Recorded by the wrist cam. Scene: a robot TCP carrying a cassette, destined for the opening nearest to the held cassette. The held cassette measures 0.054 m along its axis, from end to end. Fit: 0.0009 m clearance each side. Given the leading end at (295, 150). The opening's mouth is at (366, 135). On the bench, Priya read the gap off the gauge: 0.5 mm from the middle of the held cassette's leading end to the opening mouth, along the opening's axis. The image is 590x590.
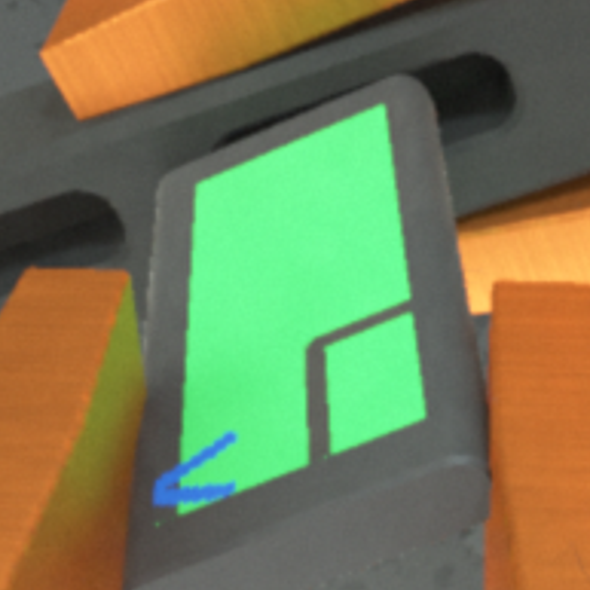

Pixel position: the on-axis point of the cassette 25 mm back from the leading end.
(301, 305)
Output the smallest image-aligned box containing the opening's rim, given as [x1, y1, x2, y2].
[220, 55, 515, 210]
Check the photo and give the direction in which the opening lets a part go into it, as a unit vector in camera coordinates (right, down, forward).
[-0.09, -0.60, 0.79]
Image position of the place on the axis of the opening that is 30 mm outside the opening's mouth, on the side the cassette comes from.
(375, 318)
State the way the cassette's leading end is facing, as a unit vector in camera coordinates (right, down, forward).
[-0.12, -0.61, 0.78]
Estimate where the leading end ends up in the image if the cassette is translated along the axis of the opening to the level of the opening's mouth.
(295, 147)
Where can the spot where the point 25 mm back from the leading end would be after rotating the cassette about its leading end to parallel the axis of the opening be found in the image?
(291, 301)
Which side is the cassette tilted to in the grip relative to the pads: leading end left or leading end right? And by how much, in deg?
7° left
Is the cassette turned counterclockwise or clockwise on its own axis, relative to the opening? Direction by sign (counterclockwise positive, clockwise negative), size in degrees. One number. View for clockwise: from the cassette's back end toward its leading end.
+4
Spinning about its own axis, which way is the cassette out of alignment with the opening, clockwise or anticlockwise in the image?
It's out anticlockwise.
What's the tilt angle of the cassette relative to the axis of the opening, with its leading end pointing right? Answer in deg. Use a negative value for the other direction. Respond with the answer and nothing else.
-2
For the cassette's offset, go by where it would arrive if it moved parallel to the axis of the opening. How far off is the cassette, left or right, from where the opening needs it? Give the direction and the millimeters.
7 mm left
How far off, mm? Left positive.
7 mm
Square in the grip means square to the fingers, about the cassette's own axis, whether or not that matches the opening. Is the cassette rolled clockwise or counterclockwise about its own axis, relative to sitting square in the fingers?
counterclockwise
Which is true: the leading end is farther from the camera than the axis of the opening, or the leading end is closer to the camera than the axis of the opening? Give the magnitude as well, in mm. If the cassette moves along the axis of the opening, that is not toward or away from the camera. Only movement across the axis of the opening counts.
1 mm farther
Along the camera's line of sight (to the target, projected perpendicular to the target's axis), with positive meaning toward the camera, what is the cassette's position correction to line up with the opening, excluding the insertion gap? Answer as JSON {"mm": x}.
{"mm": 1}
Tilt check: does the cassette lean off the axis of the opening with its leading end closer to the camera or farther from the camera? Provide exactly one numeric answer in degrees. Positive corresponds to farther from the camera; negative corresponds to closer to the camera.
-1
